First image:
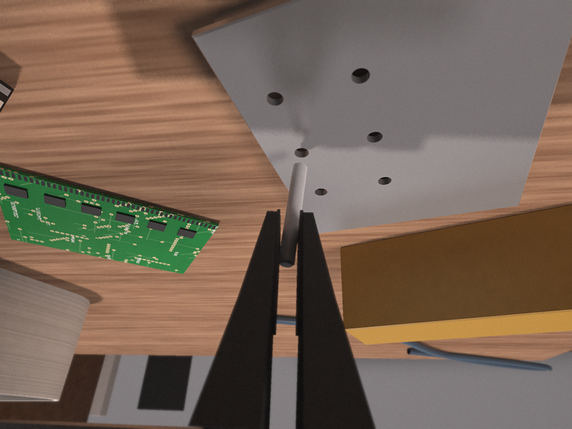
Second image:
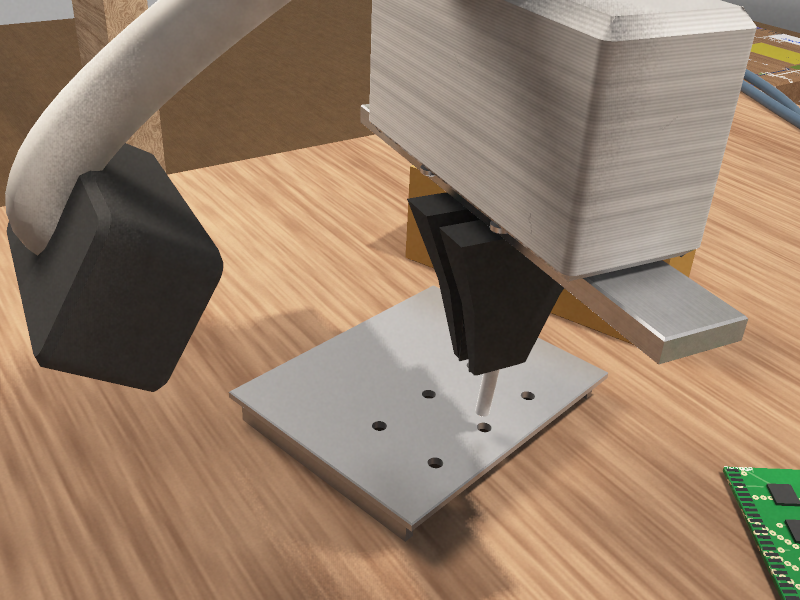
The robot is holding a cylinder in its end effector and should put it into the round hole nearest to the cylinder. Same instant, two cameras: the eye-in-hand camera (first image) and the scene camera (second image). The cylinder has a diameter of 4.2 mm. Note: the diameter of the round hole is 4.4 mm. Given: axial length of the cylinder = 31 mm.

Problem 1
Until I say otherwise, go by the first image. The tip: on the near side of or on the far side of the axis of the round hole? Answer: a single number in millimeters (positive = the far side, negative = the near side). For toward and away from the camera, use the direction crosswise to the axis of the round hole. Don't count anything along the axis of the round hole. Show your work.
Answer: The first image: tip at [300, 165], round hole at [301, 152]
The second image: tip at [481, 413], round hole at [484, 427]
Let g be the gap along the axis, d the offset away from the first image's camera, and s the offset to the right in the first image
s ≈ -0.3 mm
In the first image it looks 3.6 mm out along the axis: 0.76 g + 0.65 d = 3.6
In the second image it looks -1.2 mm across the axis (right is positive): 0.8 d - 0.6 s = -1.2
Solving: g = 6.2 mm, d = -1.7 mm
So: -1.7
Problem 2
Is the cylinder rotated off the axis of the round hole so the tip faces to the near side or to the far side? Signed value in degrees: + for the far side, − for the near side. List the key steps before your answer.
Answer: If it were straight, the cylinder would be seen about 51° from end-on
It's seen about 53° from end-on
Its rear end leans 53 - 51 = 2° to the far side, so its tip points to the near side
So: -2
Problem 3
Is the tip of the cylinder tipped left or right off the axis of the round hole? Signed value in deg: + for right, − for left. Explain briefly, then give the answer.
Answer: Tip at [300, 165]
30 mm back along its center line: [286, 260]
If it were straight, that would be at [298, 260]
The difference has a component of 11.7 px left
At about 3.99 px/mm, that's 11.7 / 3.99 = 2.9 mm
Its rear end leans asin(2.9 / 30) = 6° that way, so its tip points right
So: 6
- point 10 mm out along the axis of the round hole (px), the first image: [301, 179]
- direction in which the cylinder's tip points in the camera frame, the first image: [0.13, -0.87, 0.48]
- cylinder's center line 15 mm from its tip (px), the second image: [490, 374]
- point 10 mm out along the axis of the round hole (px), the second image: [487, 400]
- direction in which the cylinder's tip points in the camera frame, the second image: [-0.11, 0.81, 0.58]
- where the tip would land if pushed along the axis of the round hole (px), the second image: [479, 429]
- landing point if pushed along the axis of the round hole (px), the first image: [300, 149]
